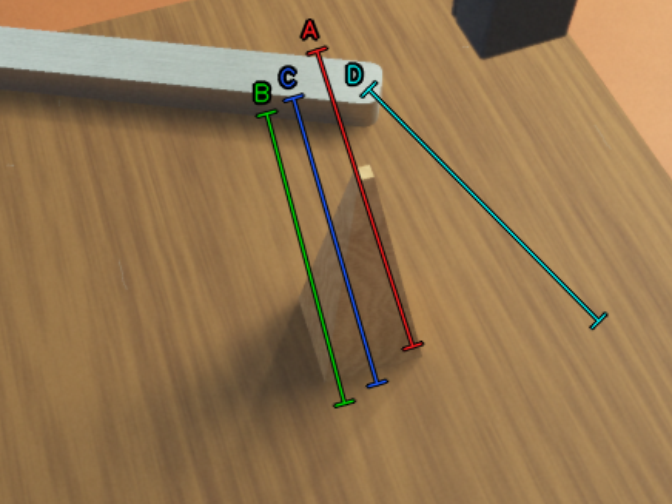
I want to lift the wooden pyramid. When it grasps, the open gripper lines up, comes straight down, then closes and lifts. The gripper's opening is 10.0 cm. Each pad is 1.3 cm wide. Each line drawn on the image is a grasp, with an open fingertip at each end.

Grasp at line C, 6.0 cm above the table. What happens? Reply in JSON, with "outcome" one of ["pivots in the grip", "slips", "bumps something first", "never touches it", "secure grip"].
{"outcome": "secure grip"}
